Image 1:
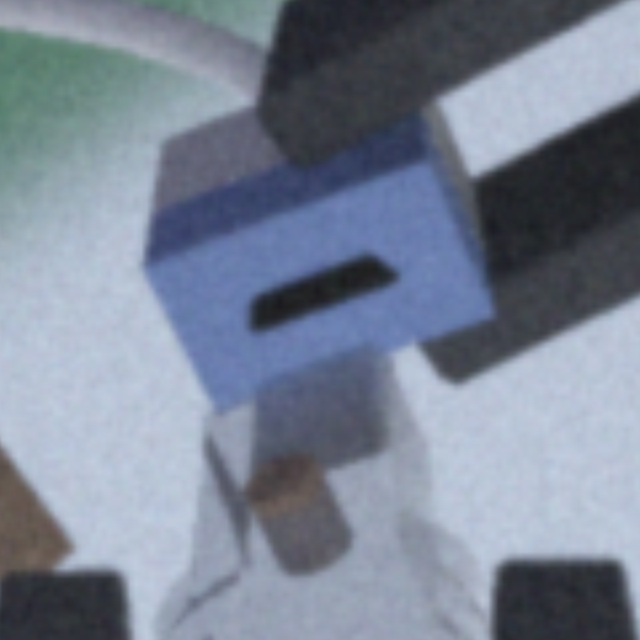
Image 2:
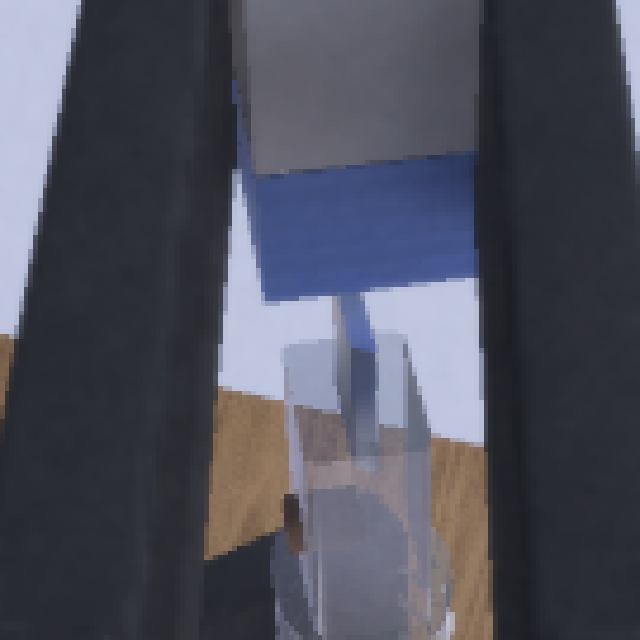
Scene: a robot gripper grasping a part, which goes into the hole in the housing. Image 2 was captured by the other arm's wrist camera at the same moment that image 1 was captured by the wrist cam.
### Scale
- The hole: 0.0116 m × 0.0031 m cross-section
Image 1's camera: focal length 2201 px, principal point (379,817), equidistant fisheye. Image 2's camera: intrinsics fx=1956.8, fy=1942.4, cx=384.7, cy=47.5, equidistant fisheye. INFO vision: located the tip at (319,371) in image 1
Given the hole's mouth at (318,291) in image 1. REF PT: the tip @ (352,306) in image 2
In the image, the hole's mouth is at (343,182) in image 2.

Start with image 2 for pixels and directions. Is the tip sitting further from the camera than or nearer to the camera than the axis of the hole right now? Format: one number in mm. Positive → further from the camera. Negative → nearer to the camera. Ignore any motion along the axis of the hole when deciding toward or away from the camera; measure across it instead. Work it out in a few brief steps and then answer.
Image 2: tip at (352,306), hole at (343,182)
Image 1: tip at (319,371), hole at (318,291)
Let g be the gap along the axis, d the offset away from image 2's camera, and s the offset to the right in image 2
s ≈ 0.4 mm
In image 2 it looks 8.5 mm out along the axis: 0.78 g - 0.62 d = 8.5
In image 1 it looks 0.0 mm across the axis (right is positive): -0.86 d + 0.51 s = 0.0
Solving: g = 11.1 mm, d = 0.2 mm
So: 0.2
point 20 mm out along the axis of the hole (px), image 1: (318,433)
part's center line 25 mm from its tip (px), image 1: (317,582)
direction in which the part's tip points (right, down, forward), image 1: [-0.02, -0.65, 0.76]
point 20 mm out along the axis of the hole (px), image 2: (351,399)
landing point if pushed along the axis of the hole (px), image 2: (348,180)
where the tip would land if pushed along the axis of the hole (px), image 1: (318,296)
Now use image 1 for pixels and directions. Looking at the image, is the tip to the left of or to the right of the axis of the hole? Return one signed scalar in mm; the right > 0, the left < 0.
0.0
